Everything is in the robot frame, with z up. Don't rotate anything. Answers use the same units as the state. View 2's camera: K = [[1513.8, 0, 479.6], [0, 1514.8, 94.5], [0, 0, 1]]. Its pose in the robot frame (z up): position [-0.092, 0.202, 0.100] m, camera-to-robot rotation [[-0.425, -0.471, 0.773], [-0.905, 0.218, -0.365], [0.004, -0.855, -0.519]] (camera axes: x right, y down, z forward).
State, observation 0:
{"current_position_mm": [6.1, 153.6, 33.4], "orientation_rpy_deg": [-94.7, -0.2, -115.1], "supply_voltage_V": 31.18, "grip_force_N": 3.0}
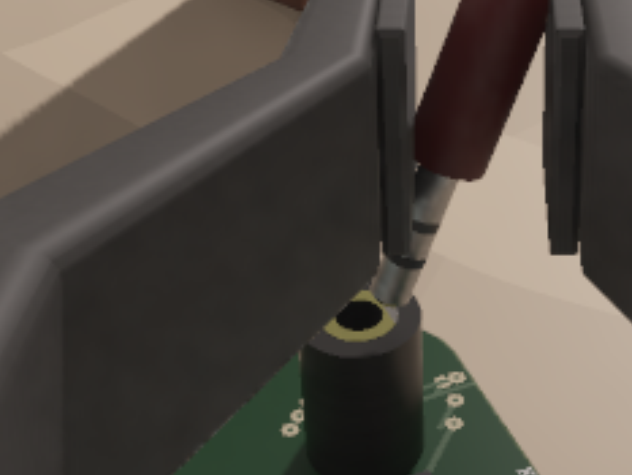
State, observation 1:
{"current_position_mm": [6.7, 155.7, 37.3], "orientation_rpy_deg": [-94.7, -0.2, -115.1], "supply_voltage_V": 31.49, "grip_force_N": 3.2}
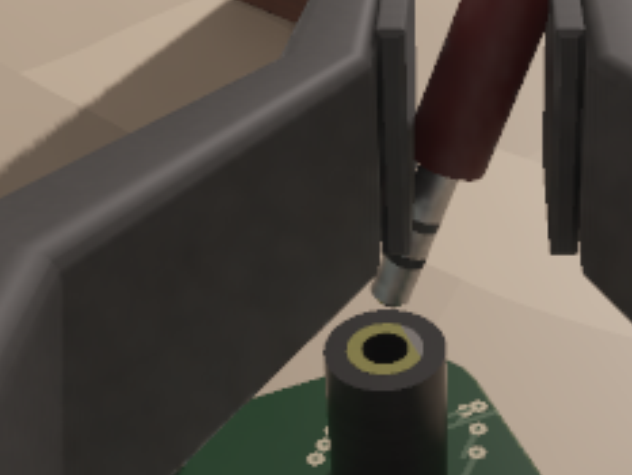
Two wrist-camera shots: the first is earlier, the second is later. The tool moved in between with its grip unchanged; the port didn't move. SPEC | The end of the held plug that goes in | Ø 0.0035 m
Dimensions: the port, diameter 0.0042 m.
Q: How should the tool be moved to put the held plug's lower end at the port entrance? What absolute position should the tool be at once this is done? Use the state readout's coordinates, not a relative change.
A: [8.2, 155.5, 30.6]
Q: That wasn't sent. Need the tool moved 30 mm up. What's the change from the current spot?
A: [0.0, 0.0, 30.0]
